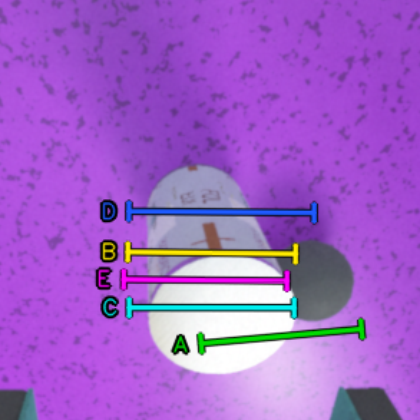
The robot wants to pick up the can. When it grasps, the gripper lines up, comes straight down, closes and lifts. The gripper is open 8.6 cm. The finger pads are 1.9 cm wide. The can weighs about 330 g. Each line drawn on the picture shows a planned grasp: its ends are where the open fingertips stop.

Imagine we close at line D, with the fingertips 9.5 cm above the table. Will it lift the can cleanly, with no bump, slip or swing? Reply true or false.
false
